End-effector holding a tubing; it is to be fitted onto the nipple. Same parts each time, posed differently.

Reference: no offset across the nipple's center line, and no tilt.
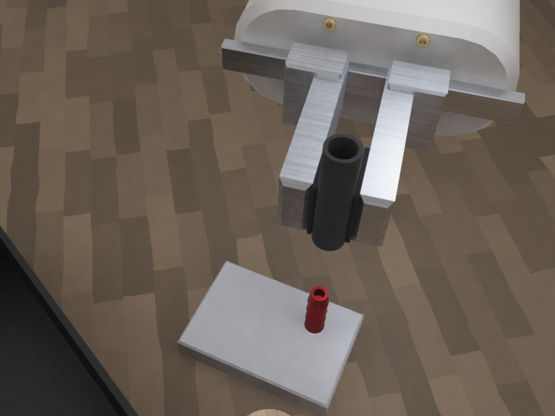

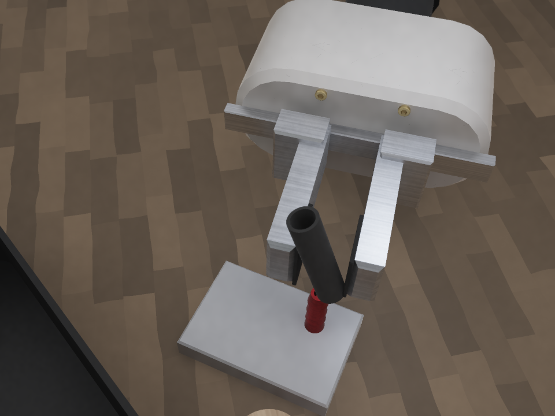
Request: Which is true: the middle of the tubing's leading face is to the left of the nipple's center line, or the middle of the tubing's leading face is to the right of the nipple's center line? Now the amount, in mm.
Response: 4 mm right
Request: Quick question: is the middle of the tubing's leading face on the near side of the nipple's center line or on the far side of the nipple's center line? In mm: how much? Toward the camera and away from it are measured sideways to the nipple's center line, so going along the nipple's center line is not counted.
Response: 0 mm
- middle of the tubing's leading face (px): [331, 291]
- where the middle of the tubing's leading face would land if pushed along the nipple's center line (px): [330, 295]
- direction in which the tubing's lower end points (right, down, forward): [0.28, 0.65, 0.70]

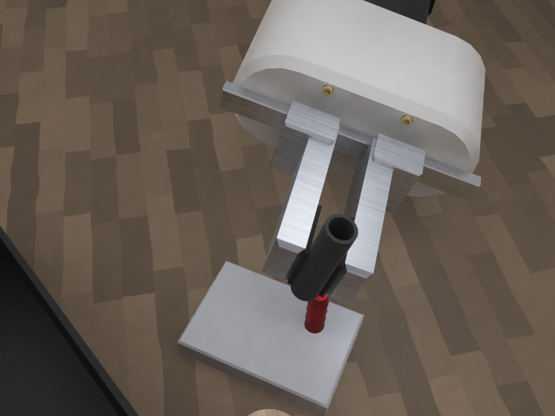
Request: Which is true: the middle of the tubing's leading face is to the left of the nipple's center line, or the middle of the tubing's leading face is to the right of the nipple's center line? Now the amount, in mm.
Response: 6 mm left
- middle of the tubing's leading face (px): [304, 287]
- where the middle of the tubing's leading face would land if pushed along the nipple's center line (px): [304, 293]
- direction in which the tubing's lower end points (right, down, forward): [-0.24, 0.55, 0.80]
